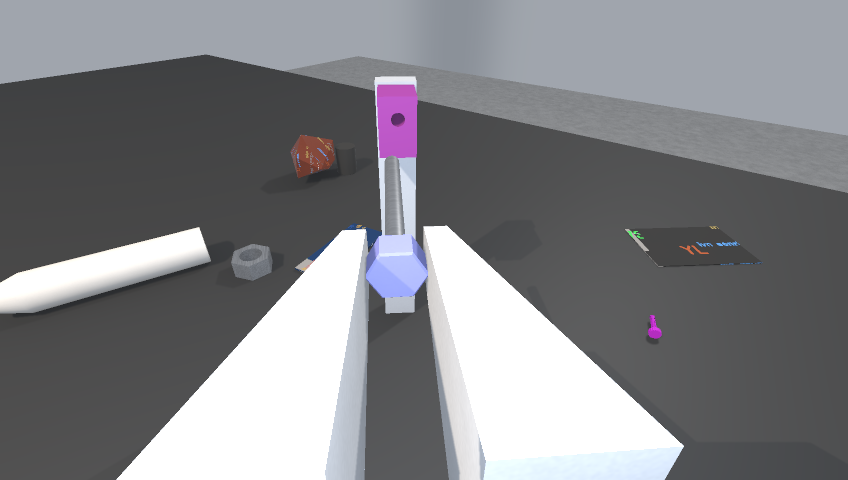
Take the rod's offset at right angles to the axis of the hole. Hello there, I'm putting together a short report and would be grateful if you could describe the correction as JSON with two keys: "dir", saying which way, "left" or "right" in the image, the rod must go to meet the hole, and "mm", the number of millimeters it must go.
{"dir": "right", "mm": 3.6}
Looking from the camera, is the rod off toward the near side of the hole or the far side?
Far side
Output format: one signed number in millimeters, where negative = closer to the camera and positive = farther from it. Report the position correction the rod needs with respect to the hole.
-3.8
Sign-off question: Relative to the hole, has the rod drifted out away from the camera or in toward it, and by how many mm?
Out away from the camera, 3.8 mm
